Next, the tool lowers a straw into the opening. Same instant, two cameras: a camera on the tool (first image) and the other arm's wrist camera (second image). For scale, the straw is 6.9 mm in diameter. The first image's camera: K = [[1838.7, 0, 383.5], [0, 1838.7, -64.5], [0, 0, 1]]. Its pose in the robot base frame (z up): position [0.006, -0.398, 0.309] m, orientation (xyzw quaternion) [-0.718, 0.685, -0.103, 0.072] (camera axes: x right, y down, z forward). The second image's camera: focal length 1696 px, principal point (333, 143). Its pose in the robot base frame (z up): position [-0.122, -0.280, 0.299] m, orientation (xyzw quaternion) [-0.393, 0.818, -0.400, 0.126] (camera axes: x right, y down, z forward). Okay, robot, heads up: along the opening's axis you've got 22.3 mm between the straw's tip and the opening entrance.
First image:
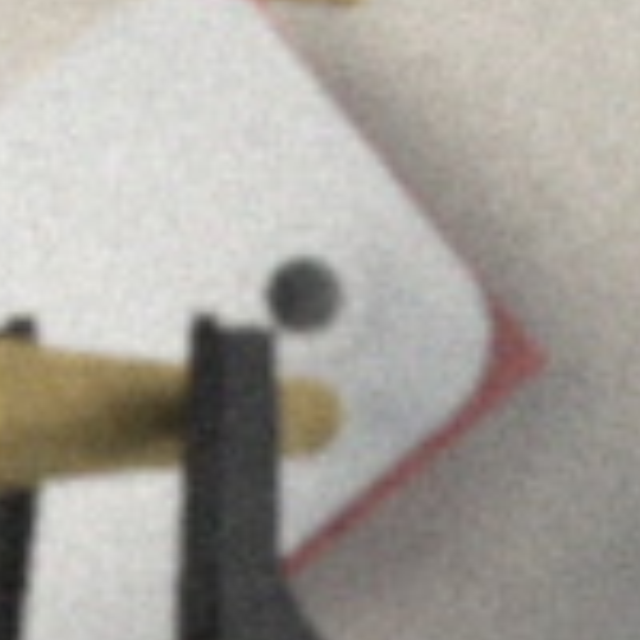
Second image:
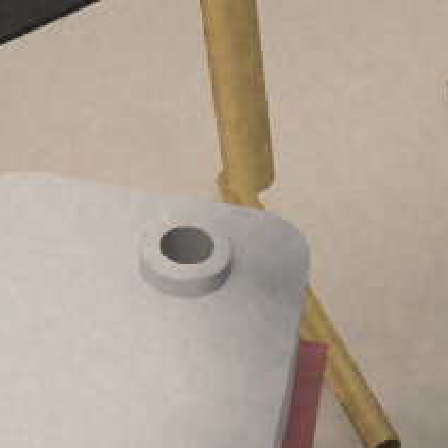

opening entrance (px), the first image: (303, 296)
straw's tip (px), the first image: (303, 417)
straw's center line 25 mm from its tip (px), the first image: (238, 416)
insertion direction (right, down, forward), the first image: [-0.05, 0.24, 0.97]
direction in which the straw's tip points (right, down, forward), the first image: [0.15, 0.25, 0.96]
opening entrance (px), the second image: (187, 245)
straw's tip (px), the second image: (249, 176)
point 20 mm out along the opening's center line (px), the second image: (194, 144)
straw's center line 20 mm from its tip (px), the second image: (237, 74)
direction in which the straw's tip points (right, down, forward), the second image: [0.04, 0.67, 0.74]
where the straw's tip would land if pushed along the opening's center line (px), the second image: (237, 289)
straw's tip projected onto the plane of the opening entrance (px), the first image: (301, 414)
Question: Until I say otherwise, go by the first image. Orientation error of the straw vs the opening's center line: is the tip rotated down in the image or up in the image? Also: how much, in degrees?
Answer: 1° down
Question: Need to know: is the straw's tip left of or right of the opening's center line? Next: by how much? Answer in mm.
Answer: 0.1 mm left
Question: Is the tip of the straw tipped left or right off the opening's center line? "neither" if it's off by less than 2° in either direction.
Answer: right
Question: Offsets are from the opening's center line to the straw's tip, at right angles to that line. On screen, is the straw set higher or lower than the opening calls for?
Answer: lower
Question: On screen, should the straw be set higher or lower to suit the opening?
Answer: higher
